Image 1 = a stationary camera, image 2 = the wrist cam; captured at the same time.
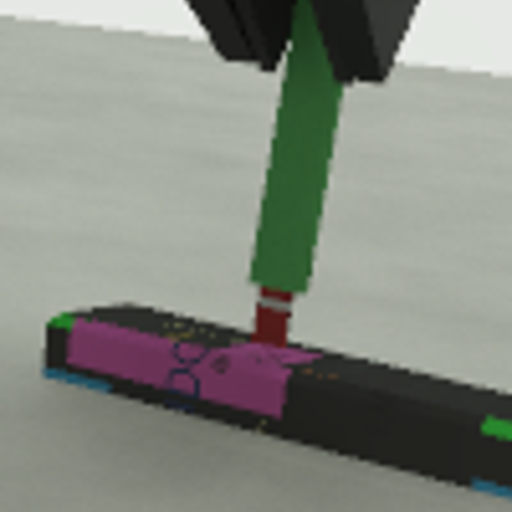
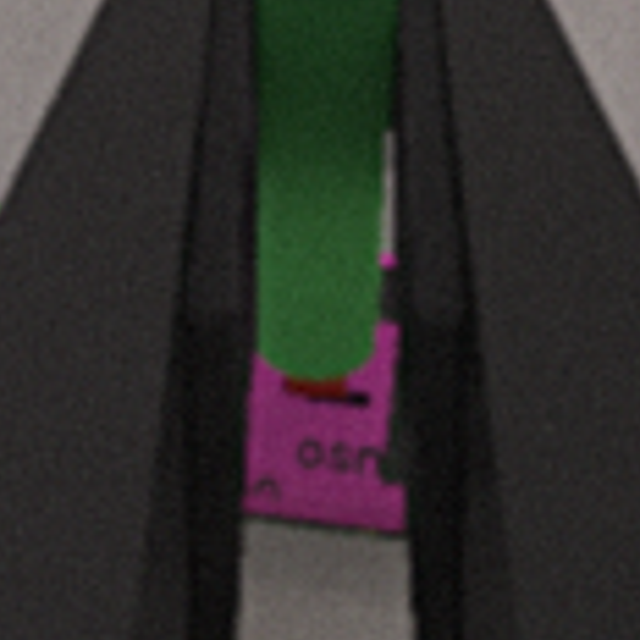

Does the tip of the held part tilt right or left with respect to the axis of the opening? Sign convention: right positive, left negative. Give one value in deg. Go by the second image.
-1
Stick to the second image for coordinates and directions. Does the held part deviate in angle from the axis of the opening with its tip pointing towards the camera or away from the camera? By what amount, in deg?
Towards, 5°
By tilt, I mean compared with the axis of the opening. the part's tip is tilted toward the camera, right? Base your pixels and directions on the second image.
yes
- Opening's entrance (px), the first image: [277, 355]
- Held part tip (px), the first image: [267, 345]
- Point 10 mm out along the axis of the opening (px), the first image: [289, 260]
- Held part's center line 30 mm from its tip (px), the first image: [318, 55]
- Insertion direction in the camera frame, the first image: [-0.13, 0.97, 0.22]
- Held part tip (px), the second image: [315, 389]
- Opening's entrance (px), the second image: [336, 396]
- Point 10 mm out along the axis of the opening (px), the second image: [337, 339]
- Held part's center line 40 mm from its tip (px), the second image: [326, 50]
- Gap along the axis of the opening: 0.8 mm
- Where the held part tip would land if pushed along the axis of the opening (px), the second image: [315, 394]
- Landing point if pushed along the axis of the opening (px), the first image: [266, 352]
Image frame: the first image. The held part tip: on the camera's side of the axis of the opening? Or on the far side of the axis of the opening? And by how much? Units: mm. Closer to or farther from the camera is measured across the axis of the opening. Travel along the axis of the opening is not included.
Far side, 0.6 mm
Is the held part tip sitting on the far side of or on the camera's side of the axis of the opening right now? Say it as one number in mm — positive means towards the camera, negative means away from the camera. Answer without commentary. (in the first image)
-0.6
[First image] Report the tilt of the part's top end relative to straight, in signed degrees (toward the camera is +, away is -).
-4°
